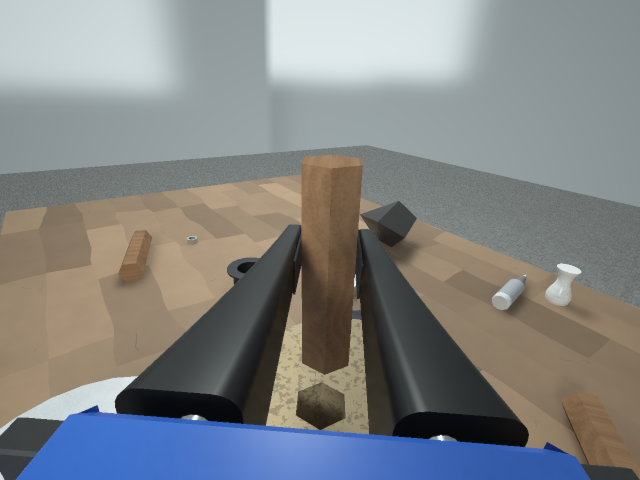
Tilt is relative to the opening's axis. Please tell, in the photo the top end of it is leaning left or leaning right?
left
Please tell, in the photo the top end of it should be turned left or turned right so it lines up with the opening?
right
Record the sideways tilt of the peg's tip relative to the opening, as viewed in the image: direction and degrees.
Right, 2°
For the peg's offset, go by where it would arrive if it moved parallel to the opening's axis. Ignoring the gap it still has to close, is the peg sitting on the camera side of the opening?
No
